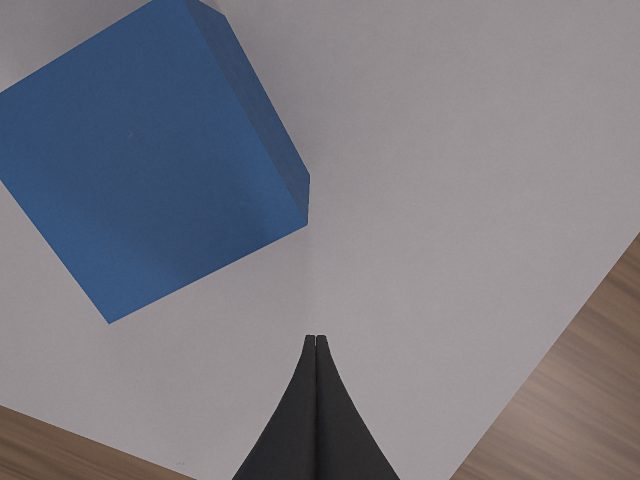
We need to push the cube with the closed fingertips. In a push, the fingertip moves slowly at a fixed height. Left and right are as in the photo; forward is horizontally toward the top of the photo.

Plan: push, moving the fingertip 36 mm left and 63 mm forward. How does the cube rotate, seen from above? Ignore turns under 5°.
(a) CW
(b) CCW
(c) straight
b

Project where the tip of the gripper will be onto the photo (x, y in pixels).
(177, 133)

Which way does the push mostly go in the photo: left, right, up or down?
up

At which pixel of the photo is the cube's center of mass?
(172, 154)

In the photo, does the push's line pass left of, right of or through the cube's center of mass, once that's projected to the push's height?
Right of it

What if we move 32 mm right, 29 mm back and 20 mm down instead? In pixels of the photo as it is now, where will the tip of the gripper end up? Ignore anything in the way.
(404, 385)
